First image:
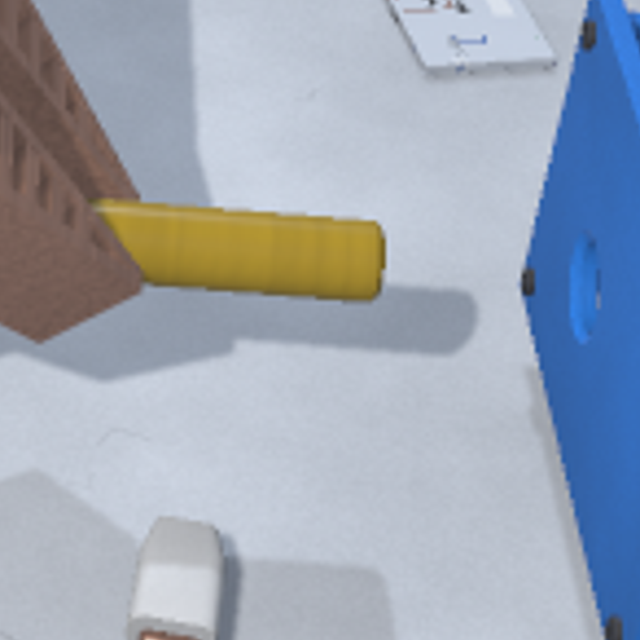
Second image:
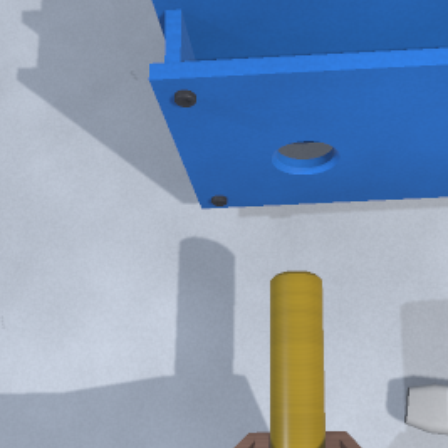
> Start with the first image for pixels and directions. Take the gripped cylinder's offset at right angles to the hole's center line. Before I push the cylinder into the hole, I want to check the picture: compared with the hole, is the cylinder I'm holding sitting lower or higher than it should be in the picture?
higher
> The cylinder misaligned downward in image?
No
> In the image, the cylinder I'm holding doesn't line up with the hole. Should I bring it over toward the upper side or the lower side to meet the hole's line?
lower
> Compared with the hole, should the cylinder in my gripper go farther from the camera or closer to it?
It should go closer to the camera.
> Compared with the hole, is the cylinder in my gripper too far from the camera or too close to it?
It's too far from the camera.
